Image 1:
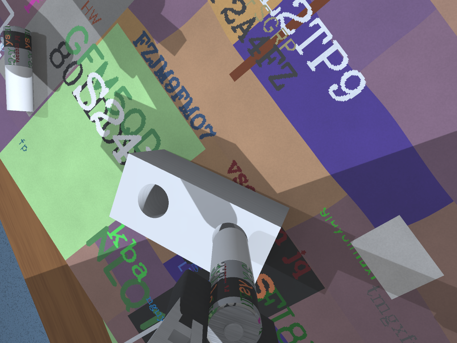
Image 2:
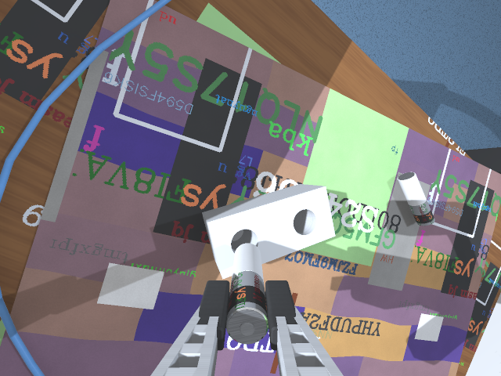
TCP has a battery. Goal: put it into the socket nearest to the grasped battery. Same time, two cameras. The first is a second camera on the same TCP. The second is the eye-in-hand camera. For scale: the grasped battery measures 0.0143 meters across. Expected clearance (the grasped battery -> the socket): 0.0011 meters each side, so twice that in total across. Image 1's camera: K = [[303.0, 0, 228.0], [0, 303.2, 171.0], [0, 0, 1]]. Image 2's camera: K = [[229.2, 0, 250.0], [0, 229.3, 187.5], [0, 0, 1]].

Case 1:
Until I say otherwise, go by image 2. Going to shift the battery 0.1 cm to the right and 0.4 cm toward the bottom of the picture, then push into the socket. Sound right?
Not yet. That move goes the wrong way. Swing the battery's back end 16° to the right and 7° toward the top of the picture, pivoting on its leading end. Shift the battery 0.1 cm to the right and 0.4 cm toward the top of the picture. Then slide it straight in.
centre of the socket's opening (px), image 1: x=229, y=240
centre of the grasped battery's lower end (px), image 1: x=230, y=243
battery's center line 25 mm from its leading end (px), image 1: x=231, y=276
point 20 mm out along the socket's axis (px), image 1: x=214, y=258
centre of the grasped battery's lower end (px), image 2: x=247, y=255
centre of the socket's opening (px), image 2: x=244, y=243
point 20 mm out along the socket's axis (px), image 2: x=255, y=254
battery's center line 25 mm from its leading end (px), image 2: x=247, y=282
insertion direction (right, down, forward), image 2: [-0.30, -0.06, 0.95]
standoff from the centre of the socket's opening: 0.9 cm
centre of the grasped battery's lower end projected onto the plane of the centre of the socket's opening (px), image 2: x=243, y=249
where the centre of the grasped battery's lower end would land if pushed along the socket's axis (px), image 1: x=236, y=236
